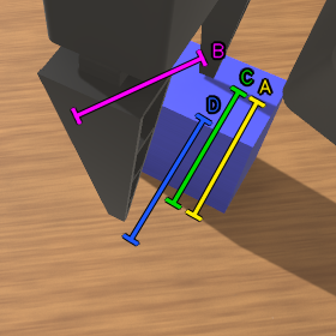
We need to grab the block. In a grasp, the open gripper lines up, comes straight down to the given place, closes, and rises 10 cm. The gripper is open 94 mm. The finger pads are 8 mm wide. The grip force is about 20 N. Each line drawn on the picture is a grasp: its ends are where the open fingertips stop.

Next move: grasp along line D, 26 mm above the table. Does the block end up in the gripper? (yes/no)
no
